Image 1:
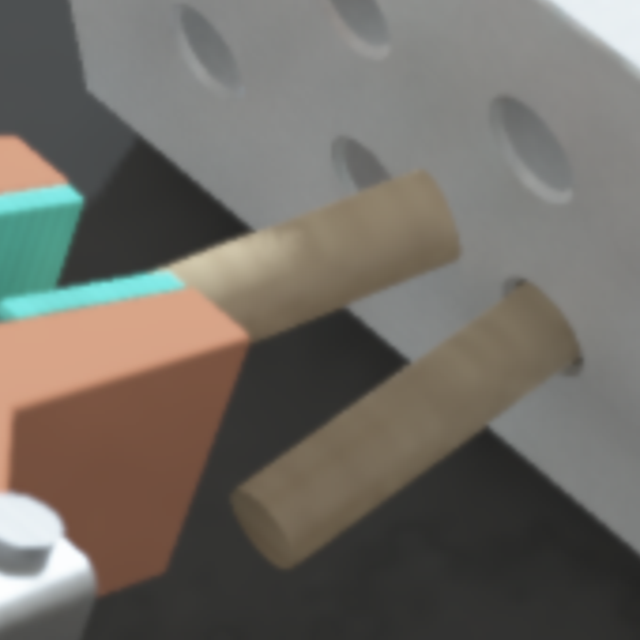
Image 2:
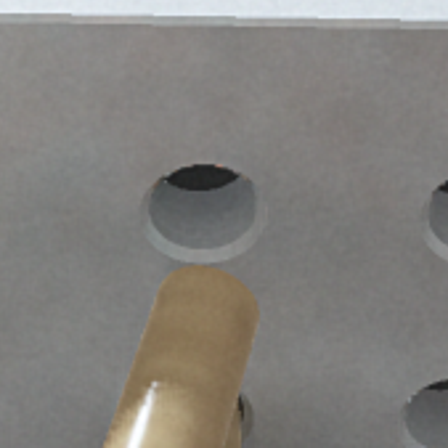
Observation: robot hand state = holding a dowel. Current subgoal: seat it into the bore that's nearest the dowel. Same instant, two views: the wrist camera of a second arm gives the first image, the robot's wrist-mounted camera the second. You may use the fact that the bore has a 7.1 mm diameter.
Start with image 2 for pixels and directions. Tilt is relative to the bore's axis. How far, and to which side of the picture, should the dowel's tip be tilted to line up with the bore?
15° to the left
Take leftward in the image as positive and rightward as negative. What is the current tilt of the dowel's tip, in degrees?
-15°
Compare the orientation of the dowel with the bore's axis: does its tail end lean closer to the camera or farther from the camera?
closer
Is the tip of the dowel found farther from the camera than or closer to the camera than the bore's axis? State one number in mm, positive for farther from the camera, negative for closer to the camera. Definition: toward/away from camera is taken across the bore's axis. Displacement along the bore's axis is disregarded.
0.0
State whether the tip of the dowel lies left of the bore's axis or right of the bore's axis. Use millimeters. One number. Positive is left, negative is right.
0.0
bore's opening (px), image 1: [531, 150]
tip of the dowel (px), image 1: [438, 214]
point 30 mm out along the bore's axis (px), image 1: [172, 399]
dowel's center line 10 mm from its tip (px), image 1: [296, 270]
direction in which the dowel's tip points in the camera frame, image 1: [0.86, -0.38, 0.34]
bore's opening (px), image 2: [203, 214]
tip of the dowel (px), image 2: [208, 307]
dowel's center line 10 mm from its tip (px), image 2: [168, 431]
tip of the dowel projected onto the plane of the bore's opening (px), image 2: [203, 214]
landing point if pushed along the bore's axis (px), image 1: [531, 150]
